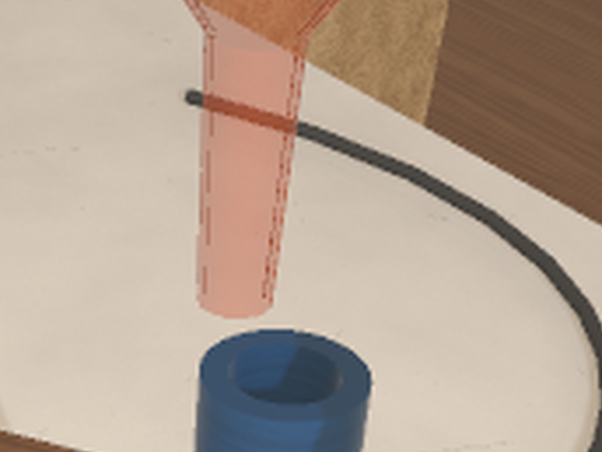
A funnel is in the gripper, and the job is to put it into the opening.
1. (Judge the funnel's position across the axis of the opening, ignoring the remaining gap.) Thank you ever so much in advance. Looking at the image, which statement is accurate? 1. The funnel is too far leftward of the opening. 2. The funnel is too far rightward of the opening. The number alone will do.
1
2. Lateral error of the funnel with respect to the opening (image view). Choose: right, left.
Left
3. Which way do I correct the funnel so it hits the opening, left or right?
right
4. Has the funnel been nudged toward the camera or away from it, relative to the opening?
Away from it
